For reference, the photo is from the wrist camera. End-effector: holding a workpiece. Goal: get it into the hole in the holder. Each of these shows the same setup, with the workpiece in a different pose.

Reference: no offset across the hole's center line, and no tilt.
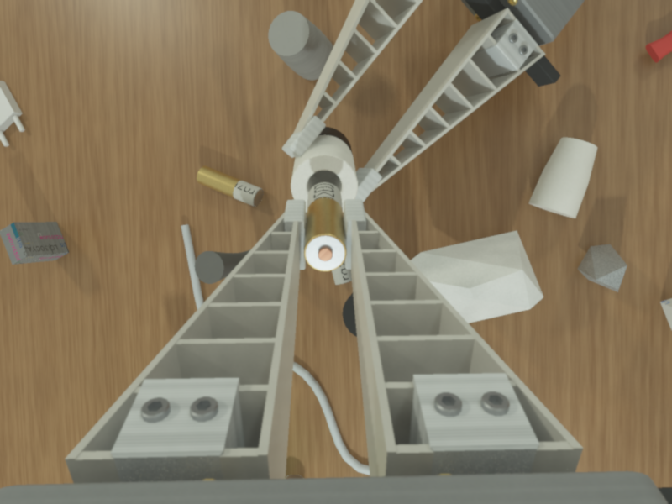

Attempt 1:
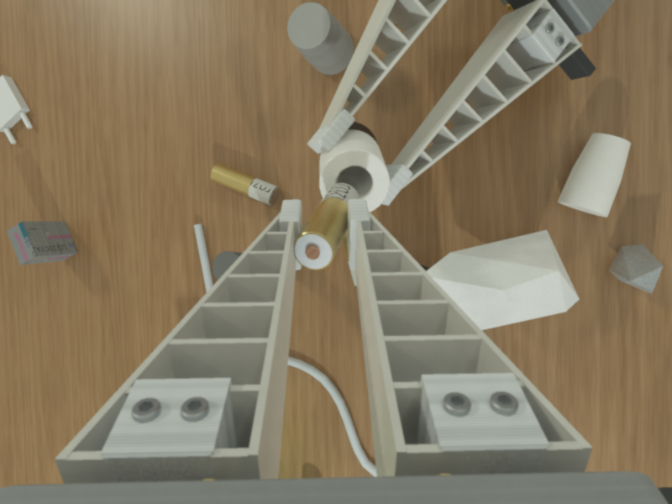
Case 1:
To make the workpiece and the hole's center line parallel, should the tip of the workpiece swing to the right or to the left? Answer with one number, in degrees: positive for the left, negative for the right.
13
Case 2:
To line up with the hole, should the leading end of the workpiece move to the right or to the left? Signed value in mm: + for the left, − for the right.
-6
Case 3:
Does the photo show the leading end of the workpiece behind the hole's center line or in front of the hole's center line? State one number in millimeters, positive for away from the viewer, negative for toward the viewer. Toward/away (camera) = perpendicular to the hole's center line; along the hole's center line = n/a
4

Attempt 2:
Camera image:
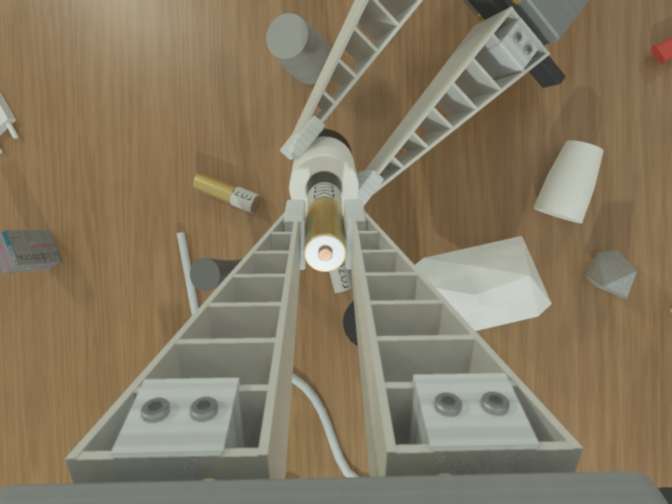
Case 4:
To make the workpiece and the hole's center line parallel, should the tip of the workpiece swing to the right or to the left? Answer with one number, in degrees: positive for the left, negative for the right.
0
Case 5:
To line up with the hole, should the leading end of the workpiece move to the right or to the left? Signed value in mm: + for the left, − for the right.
0
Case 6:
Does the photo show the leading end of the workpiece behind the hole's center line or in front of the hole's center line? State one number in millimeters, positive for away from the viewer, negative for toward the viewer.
2

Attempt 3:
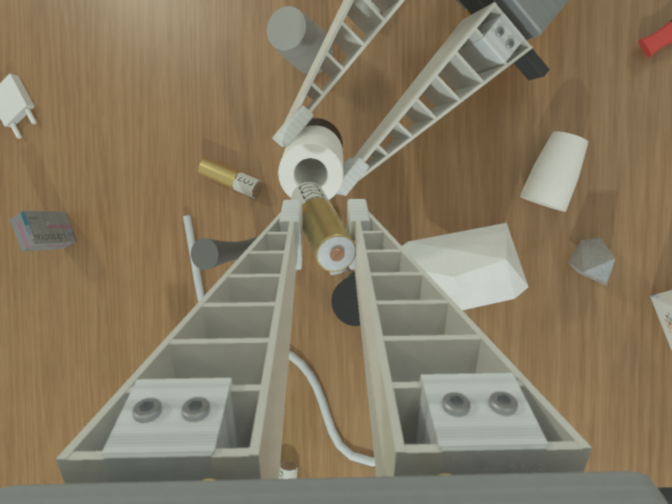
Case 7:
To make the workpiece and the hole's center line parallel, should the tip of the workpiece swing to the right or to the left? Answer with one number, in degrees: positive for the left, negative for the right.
-15
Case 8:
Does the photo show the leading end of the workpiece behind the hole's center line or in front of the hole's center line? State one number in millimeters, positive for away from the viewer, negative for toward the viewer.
2

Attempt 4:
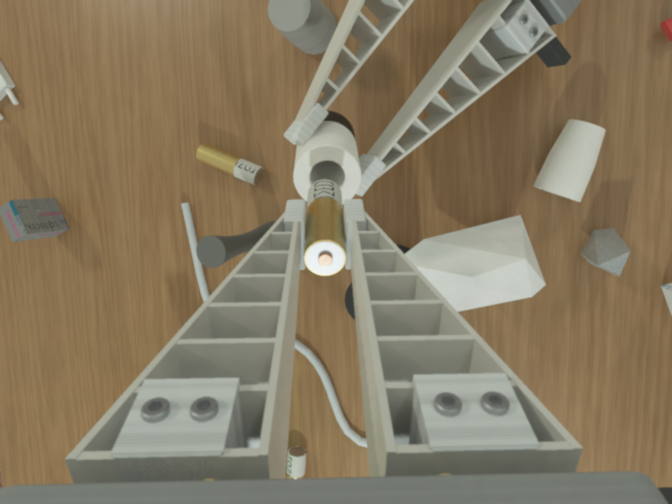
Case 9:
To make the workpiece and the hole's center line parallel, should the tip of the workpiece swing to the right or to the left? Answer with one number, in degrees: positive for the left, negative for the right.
0
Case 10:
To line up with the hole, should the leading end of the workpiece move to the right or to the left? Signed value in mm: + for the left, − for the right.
-1
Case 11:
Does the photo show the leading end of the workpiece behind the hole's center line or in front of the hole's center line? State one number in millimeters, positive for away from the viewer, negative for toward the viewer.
2

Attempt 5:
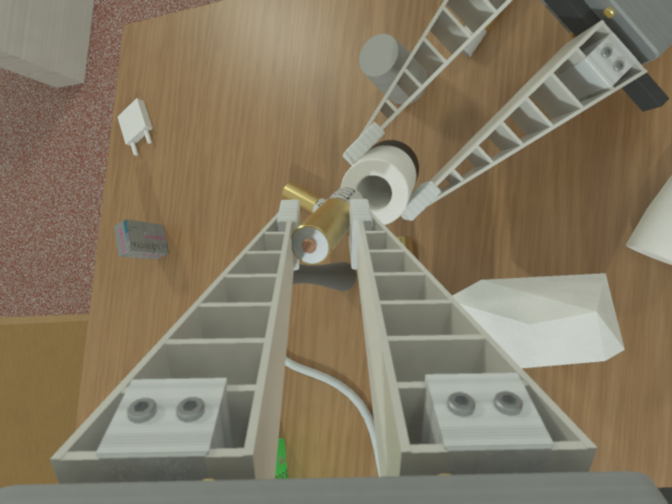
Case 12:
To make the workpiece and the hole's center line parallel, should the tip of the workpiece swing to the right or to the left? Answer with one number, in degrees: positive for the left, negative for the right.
2
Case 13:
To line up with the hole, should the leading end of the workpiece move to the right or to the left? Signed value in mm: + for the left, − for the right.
-10
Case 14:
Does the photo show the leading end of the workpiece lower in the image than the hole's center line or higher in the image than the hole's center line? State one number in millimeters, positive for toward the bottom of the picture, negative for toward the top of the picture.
3

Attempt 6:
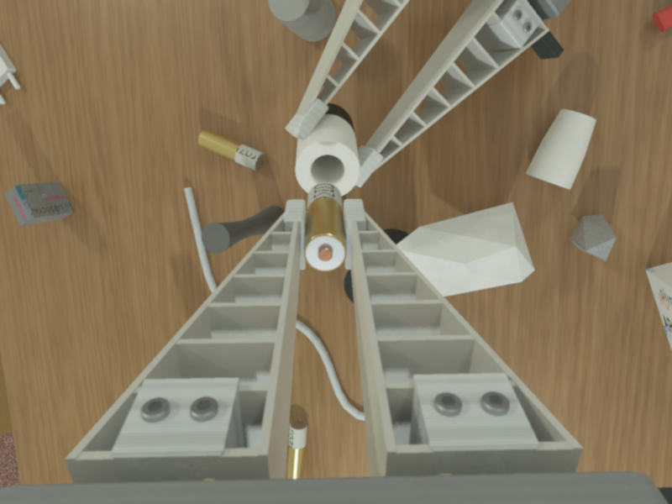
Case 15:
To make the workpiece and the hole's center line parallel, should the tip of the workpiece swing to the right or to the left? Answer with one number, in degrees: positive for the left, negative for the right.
0
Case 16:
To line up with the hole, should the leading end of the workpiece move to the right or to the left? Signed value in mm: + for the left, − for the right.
-2
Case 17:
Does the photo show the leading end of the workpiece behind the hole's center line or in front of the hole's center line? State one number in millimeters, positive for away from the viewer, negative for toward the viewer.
1

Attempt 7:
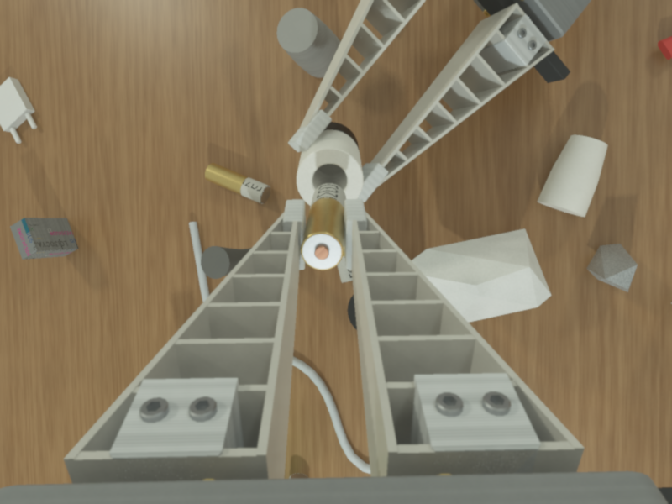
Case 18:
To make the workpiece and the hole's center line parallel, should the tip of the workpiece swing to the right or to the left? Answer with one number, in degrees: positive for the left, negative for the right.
2
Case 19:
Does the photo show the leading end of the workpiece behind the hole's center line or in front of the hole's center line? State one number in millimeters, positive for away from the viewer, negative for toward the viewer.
3
